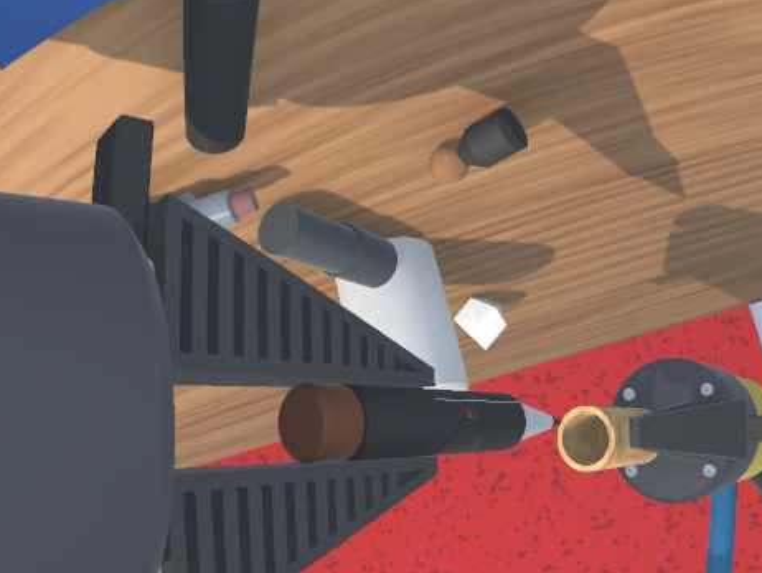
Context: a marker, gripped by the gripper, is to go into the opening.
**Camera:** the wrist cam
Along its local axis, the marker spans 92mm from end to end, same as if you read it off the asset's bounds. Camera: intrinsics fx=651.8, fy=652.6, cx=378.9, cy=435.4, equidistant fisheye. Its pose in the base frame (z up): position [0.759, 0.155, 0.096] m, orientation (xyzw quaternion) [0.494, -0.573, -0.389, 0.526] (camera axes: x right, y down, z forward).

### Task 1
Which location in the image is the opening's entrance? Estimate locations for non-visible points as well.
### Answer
x=585, y=438
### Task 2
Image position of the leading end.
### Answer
x=559, y=421
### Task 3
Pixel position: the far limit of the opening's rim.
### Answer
x=562, y=439
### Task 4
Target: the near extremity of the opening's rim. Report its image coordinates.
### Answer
x=609, y=438
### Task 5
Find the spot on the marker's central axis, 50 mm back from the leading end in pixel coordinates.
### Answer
x=452, y=422
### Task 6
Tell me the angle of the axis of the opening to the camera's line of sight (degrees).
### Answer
27 degrees
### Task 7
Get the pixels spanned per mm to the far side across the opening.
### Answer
2.9
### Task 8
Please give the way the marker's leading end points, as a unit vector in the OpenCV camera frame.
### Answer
[0.68, -0.02, 0.73]
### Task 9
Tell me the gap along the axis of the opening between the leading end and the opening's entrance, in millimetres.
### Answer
19 mm
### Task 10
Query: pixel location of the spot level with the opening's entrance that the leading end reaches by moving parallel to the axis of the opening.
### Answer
x=591, y=421
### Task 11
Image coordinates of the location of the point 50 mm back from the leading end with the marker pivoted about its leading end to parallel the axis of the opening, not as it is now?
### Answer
x=443, y=422
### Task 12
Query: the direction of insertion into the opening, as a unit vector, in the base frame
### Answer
[-0.66, -0.75, 0.03]
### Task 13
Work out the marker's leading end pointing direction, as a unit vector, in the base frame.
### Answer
[-0.69, -0.72, 0.02]
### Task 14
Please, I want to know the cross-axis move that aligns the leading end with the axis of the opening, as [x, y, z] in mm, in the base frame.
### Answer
[-2.4, 2.3, 4.5]
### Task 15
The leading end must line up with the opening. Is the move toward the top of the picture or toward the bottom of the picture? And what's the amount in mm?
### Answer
Down, 5 mm
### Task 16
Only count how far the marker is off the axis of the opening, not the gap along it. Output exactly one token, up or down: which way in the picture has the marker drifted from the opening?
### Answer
up
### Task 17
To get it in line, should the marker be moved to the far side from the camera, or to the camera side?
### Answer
To the far side from the camera, 2 mm.
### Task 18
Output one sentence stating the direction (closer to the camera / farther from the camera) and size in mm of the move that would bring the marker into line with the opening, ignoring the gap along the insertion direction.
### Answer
Move it 2 mm farther from the camera.
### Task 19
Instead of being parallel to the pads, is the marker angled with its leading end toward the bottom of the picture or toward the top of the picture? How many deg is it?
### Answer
0 degrees
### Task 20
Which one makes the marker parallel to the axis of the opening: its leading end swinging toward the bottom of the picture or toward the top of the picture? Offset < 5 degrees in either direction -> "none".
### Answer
none
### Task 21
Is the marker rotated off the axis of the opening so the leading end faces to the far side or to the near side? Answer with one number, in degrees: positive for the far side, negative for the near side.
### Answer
3
